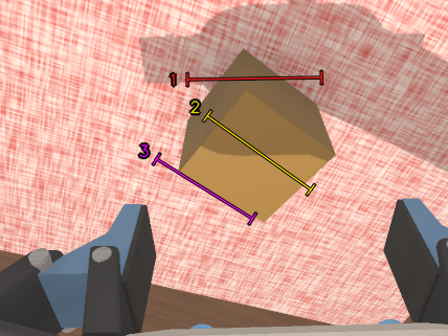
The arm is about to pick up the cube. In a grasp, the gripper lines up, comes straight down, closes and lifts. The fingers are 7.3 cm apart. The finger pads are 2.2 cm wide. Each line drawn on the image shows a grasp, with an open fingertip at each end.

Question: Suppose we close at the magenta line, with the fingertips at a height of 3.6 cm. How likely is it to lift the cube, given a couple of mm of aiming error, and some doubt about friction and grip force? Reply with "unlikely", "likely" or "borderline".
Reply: unlikely
